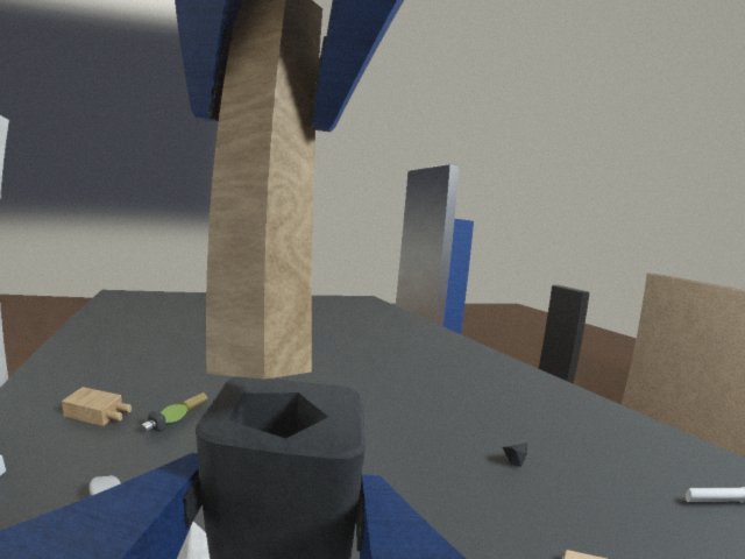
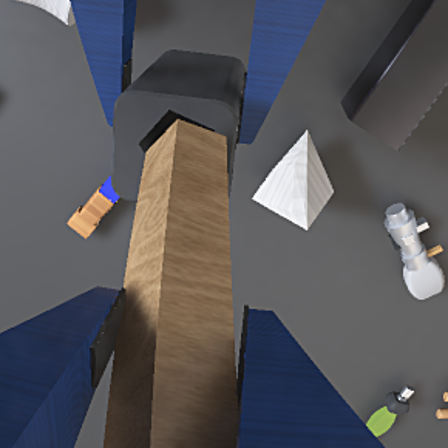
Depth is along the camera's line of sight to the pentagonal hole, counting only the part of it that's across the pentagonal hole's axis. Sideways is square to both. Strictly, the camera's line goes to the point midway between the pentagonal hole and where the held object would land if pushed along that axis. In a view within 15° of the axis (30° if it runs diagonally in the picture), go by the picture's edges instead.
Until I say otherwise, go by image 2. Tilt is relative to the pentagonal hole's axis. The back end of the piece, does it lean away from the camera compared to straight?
Yes
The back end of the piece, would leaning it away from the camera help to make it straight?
No
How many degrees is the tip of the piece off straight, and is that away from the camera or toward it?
12°, toward the camera
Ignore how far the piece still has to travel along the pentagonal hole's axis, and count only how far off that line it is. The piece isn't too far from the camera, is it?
No, it isn't.
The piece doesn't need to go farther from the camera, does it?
Yes, it does.
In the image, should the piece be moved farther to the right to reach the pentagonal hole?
No
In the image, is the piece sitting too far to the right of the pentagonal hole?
Yes
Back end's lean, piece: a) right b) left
a
